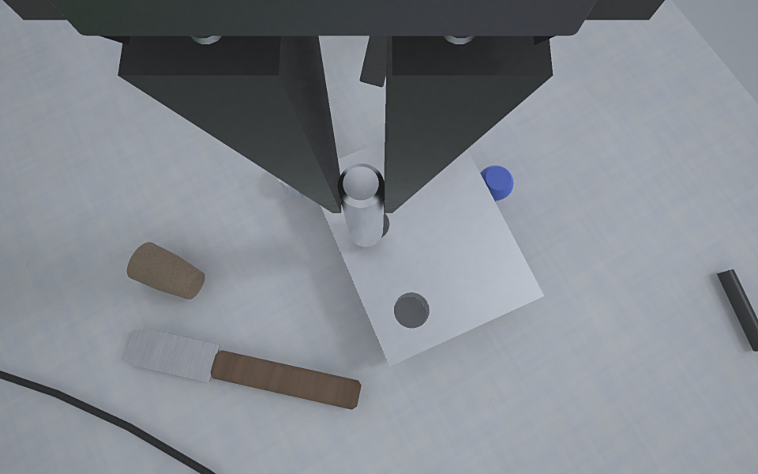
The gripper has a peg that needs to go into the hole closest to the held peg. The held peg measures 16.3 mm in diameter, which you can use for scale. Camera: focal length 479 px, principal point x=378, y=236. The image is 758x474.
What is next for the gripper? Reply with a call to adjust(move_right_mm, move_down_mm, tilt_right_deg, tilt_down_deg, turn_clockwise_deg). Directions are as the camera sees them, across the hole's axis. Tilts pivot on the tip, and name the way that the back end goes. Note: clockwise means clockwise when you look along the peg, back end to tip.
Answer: adjust(3.0, -6.1, 0, 0, 0)
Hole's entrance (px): x=372, y=223
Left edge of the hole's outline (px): x=355, y=223
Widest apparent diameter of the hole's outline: 34 px
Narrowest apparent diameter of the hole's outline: 33 px
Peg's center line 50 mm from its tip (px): x=362, y=196
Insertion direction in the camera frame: [0.00, 0.24, 0.97]
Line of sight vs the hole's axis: 15.6°
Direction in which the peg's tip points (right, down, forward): [0.00, 0.24, 0.97]
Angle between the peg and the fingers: 0.0°
